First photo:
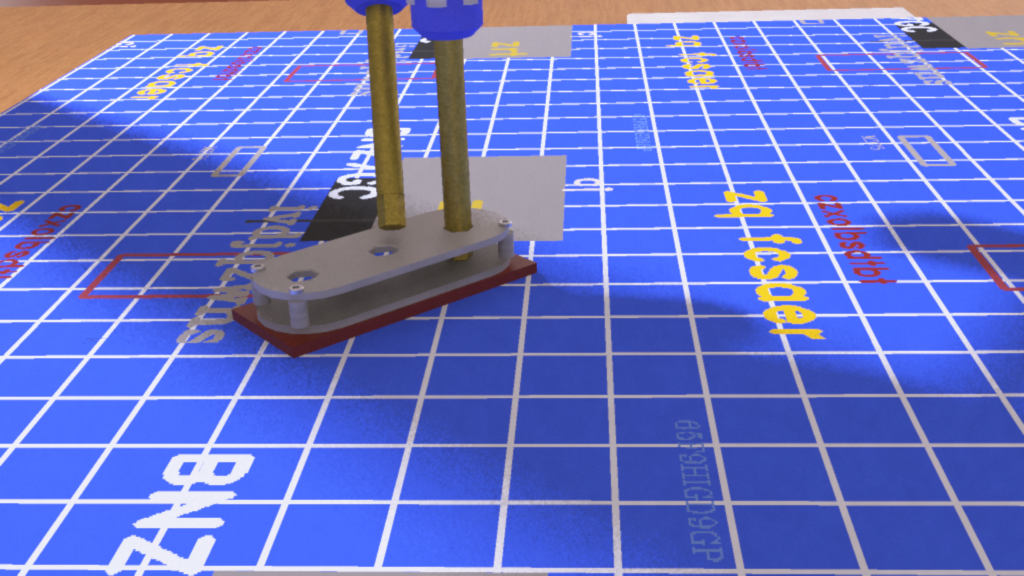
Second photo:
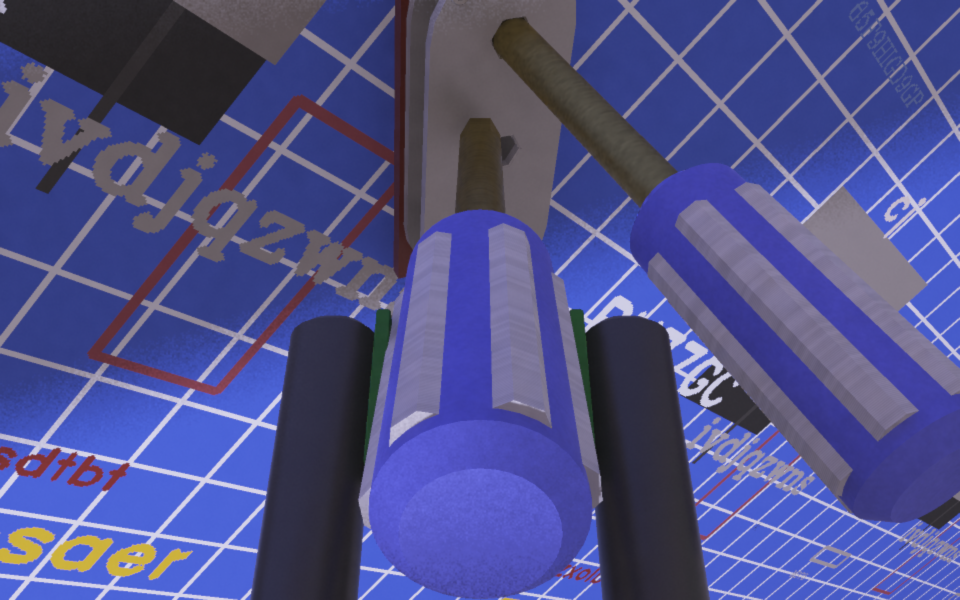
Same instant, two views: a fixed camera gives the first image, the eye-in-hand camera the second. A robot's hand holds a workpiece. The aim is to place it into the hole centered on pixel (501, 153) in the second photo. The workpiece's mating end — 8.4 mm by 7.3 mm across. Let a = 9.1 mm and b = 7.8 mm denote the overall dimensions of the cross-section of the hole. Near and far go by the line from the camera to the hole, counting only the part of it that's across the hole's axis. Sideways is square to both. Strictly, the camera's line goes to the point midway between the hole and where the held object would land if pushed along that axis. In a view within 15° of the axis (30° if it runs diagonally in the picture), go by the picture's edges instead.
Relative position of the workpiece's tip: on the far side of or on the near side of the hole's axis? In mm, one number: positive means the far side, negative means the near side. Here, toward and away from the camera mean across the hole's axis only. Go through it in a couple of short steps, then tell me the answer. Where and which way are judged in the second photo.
The second photo: tip at [480, 134], hole at [501, 153]
The first photo: tip at [392, 228], hole at [383, 250]
Let g be the gap along the axis, d the offset away from the second photo's camera, and s the offset to the right in the second photo
s ≈ -1.0 mm
In the second photo it looks -5.9 mm out along the axis: 0.69 g + 0.73 d = -5.9
In the first photo it looks 6.3 mm out along the axis: 0.93 g - 0.33 d - 0.14 s = 6.3
Solving: g = 2.8 mm, d = -10.7 mm
Answer: -10.7
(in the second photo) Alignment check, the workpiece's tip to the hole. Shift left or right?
right
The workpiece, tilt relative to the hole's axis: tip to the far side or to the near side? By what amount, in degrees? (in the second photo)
far side, 29 deg
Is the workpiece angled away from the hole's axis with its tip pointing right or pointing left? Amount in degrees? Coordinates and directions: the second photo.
right, 10 deg
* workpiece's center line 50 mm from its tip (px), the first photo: [382, 69]
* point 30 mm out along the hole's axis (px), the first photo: [376, 152]
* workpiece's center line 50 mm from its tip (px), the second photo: [480, 220]
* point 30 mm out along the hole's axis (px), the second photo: [566, 233]
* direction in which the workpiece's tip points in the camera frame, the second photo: [0.00, -0.44, 0.90]
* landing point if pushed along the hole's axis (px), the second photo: [474, 127]
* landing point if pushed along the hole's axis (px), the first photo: [393, 237]
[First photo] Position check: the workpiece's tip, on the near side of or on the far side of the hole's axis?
far side
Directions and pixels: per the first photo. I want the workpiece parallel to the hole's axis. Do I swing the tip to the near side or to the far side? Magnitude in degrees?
far side, 31 deg
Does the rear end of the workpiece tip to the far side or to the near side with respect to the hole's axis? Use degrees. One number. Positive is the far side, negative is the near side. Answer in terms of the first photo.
31
